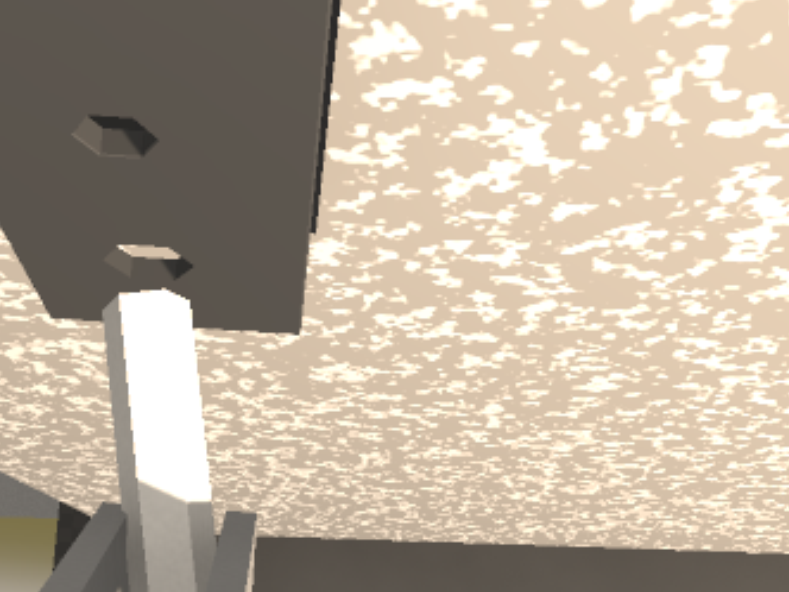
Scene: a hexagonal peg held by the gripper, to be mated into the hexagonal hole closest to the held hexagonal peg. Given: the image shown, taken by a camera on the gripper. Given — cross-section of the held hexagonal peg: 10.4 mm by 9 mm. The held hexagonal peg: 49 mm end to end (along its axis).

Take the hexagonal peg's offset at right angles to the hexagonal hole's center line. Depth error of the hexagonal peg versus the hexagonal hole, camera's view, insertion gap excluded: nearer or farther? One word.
nearer
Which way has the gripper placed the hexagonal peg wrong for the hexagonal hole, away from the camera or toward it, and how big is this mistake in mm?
Toward the camera, 10 mm.
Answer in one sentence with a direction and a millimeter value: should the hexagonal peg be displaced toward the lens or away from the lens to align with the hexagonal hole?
It should be displaced 10 mm away from the lens.
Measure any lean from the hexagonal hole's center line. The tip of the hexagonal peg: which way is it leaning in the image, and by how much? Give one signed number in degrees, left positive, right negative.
10.6°
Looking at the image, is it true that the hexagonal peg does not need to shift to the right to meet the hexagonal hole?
Yes
